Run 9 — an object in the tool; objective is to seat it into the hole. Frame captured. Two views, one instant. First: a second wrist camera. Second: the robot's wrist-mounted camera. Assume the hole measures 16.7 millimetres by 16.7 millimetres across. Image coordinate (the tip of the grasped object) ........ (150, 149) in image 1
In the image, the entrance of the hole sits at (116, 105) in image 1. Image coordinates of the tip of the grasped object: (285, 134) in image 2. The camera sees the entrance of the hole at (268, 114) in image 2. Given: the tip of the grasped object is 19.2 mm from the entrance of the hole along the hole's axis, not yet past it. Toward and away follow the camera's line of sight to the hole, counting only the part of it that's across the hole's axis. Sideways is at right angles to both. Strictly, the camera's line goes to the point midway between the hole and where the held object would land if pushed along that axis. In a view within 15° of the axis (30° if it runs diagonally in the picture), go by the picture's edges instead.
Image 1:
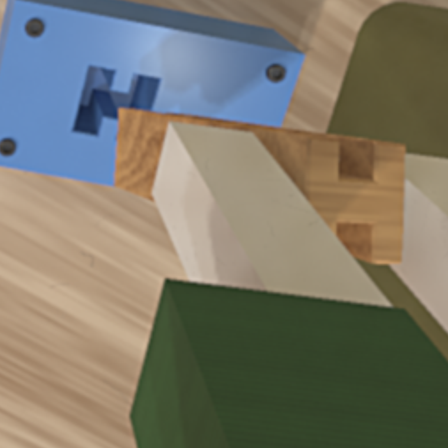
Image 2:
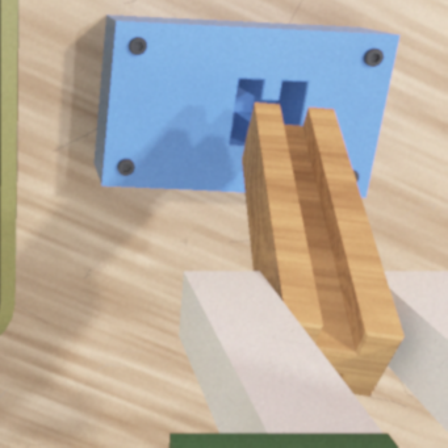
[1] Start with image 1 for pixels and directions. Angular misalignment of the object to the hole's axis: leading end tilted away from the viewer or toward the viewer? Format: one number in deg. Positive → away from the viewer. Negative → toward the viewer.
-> 13

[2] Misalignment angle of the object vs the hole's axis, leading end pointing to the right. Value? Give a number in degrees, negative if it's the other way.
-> -22

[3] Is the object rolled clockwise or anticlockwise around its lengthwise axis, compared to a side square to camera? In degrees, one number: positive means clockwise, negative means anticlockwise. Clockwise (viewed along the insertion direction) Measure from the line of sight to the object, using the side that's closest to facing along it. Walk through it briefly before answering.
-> Across its leading end, its midline runs from (147, 187) to (152, 110)
Square to the camera, that would run from (142, 186) to (157, 111)
So it's rolled about 9° anticlockwise
So: -9

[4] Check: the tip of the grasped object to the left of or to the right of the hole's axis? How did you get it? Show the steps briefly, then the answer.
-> Leading end at (150, 149), hole at (116, 105)
Gap along the axis ≈ 19.2 mm
Pushed straight in, it lands at (130, 108)
Its miss has a component of 12.1 px to the right
Scale that way ≈ 4.35 px/mm
Offset = 12.1 / 4.35 = 2.8 mm
So: right

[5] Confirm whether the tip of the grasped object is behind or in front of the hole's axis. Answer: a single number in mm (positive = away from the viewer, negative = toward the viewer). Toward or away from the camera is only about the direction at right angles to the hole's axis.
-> 2.2

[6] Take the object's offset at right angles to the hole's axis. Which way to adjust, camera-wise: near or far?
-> Near.
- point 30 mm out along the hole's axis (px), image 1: (145, 173)
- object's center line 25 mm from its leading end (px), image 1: (221, 167)
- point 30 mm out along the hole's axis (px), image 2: (325, 149)
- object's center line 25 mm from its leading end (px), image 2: (301, 216)
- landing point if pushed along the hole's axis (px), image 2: (253, 113)

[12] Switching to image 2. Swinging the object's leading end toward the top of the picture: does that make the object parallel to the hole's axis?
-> no

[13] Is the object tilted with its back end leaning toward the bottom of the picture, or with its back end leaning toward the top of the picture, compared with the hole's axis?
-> down
